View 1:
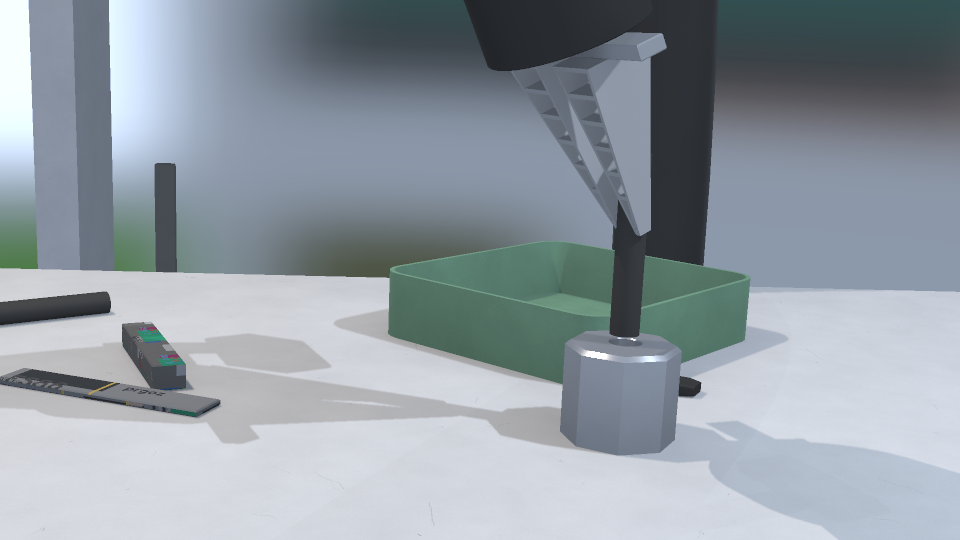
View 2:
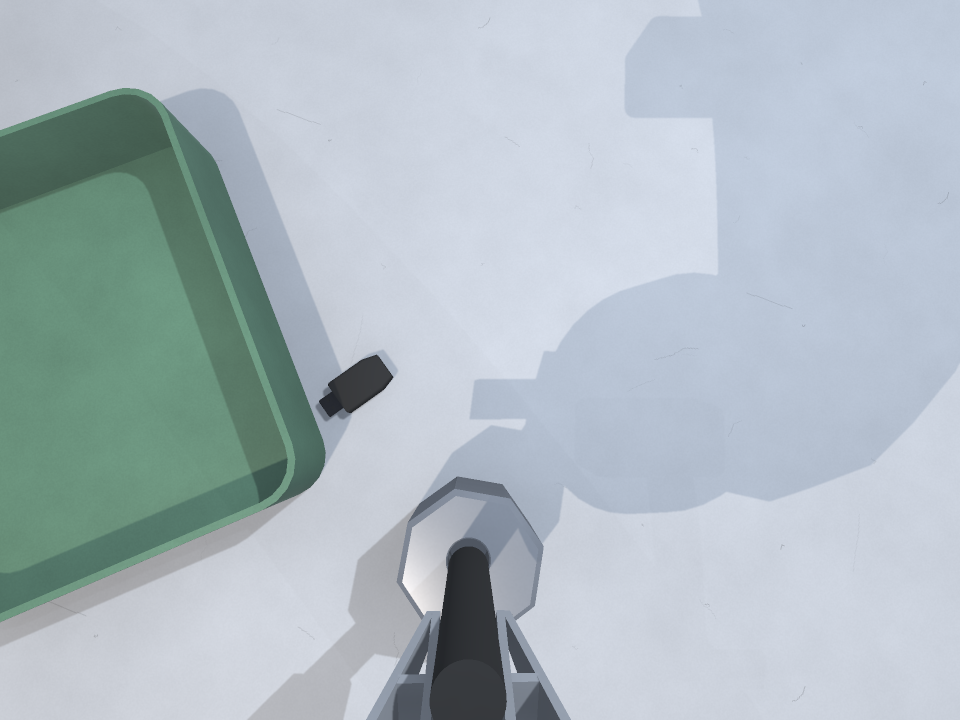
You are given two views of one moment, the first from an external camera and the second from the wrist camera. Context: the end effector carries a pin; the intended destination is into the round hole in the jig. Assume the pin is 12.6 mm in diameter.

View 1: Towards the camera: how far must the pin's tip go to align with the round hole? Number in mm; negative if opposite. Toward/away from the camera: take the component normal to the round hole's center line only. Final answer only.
-1

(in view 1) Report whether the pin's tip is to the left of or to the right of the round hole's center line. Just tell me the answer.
left

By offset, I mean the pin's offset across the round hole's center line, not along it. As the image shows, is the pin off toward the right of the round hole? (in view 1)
No

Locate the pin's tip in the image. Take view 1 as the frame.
x=624, y=333

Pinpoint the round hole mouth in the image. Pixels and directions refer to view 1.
x=625, y=342

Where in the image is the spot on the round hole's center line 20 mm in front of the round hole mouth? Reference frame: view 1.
x=628, y=295

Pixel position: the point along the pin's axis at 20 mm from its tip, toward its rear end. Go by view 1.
x=627, y=287

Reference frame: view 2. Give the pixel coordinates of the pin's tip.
x=468, y=567

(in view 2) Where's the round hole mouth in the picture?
x=468, y=560

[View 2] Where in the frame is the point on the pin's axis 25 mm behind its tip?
x=468, y=594

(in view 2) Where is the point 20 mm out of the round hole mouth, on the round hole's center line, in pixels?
x=468, y=580

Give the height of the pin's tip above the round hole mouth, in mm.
4

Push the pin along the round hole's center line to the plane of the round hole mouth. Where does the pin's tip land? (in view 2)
x=468, y=563

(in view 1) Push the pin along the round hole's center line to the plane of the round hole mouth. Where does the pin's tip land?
x=623, y=342
